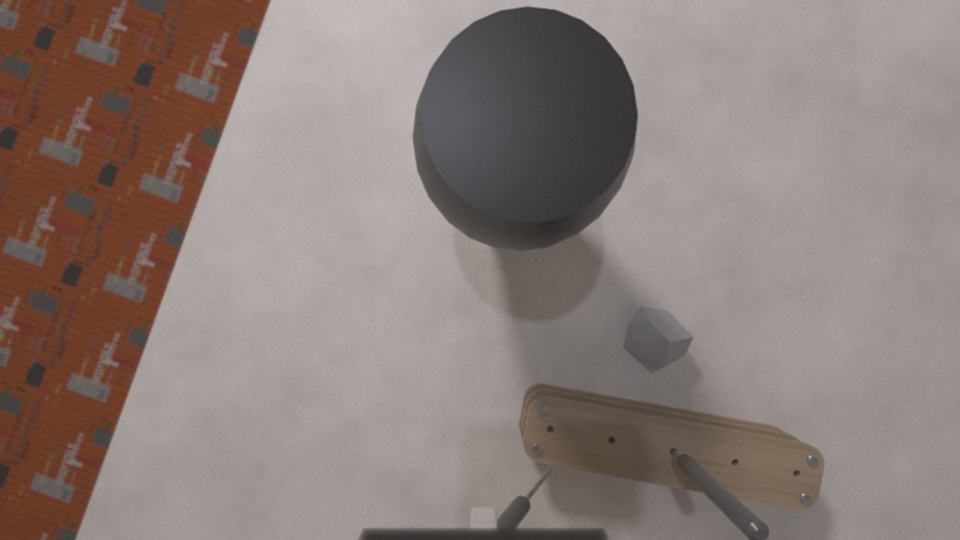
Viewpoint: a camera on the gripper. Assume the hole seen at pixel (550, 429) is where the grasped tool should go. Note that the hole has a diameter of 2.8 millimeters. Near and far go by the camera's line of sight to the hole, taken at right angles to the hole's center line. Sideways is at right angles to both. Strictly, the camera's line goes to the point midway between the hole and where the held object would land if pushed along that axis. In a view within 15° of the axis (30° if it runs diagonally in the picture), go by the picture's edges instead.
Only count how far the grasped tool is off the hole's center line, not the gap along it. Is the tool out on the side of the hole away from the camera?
Yes
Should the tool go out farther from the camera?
No
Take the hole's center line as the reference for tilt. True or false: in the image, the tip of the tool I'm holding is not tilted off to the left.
True
